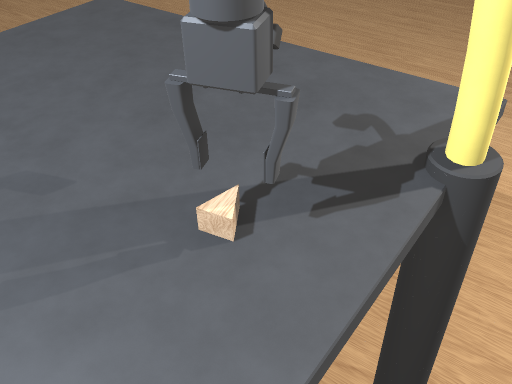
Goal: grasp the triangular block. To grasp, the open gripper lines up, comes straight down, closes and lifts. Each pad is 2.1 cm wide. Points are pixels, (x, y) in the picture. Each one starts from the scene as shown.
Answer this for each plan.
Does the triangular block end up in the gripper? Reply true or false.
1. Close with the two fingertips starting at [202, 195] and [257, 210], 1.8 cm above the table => true
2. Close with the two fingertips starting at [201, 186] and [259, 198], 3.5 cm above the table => false
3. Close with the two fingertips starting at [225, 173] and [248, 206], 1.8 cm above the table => false
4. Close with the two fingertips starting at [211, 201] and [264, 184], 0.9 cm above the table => false
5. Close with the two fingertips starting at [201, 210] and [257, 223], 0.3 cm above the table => true
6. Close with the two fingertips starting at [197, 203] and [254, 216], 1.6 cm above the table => true
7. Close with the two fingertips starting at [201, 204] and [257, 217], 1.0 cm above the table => true
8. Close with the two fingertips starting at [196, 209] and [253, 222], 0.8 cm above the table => true
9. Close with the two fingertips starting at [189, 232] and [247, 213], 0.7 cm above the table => true
